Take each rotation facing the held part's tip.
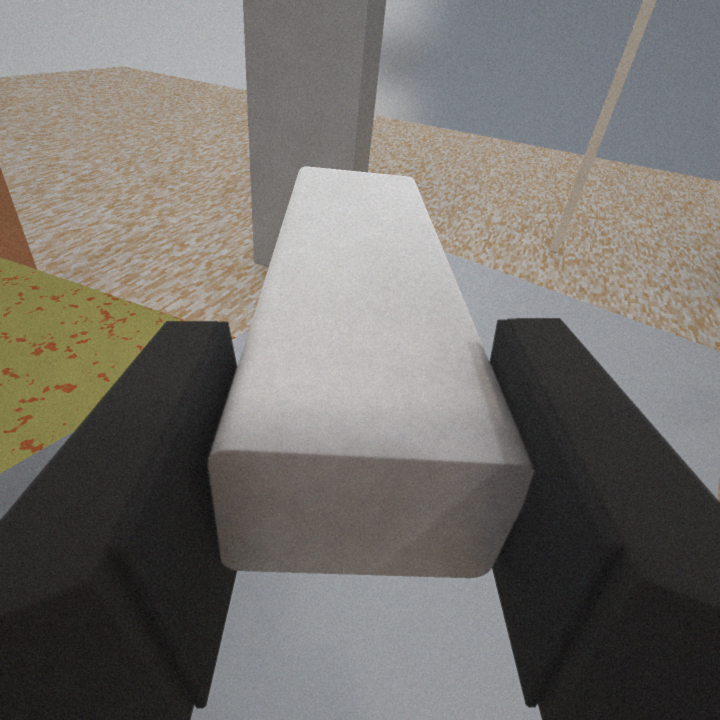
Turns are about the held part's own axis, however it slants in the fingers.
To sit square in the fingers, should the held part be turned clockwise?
yes
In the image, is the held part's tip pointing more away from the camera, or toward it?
away
